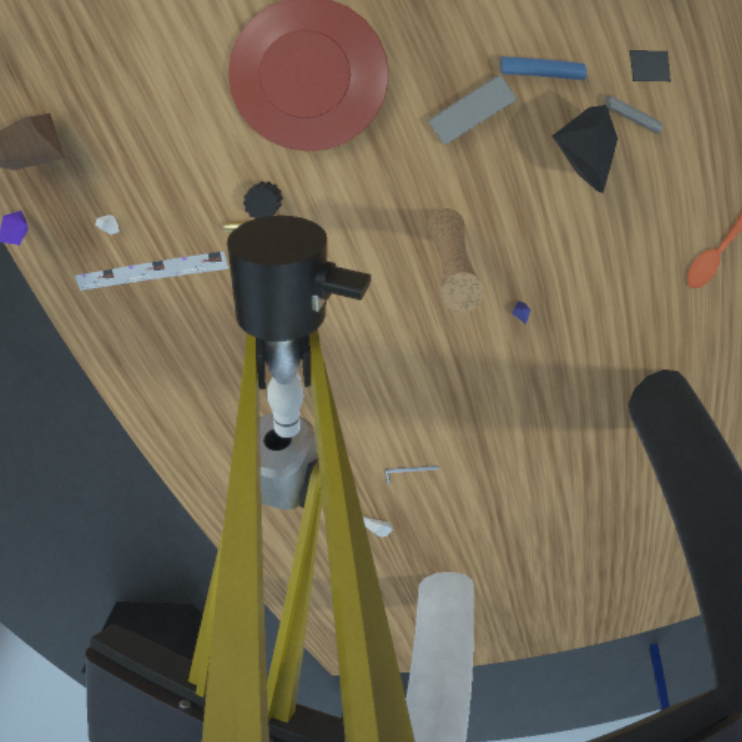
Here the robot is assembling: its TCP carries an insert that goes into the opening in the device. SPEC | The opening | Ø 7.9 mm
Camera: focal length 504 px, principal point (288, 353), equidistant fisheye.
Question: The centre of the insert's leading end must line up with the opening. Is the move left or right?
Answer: Left
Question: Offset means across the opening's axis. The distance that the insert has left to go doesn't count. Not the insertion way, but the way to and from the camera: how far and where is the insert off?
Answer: 0.9 mm too close to the camera
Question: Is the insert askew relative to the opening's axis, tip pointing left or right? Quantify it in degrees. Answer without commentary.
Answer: Left, 6°
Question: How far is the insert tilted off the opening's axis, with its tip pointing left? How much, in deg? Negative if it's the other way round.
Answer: 6
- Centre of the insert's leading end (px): (287, 427)
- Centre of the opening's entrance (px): (277, 439)
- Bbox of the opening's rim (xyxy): [264, 428, 291, 449]
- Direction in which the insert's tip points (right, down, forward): [0.03, 0.73, 0.68]
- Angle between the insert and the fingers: 90°
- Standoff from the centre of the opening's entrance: 5.3 mm
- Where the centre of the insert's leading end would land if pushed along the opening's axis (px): (289, 439)
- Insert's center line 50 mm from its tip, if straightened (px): (256, 284)
